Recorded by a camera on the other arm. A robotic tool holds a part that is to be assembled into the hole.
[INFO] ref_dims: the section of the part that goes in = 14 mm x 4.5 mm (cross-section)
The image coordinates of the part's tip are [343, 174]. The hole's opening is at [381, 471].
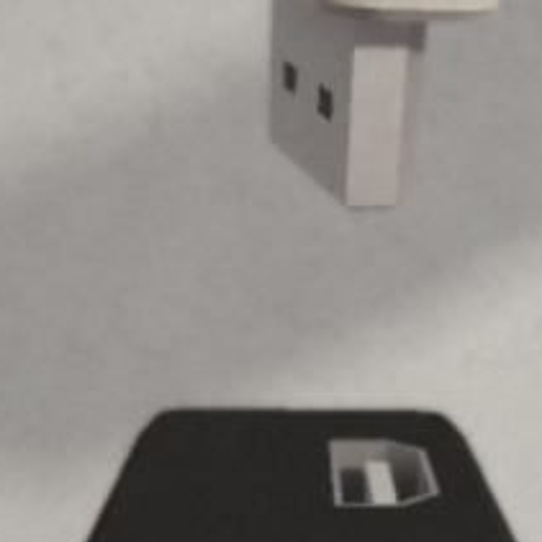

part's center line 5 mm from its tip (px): [348, 74]
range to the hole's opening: 8.3 cm
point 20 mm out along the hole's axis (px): [389, 100]
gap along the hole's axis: 16.3 mm

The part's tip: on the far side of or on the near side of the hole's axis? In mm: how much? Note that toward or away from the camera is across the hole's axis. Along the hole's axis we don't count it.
far side, 0.6 mm

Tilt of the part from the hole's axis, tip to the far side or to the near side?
far side

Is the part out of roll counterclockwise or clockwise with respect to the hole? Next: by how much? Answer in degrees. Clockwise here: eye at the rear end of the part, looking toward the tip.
counterclockwise, 18°

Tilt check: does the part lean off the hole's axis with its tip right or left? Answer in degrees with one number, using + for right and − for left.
-3

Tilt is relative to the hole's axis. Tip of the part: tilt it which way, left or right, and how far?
3° to the right
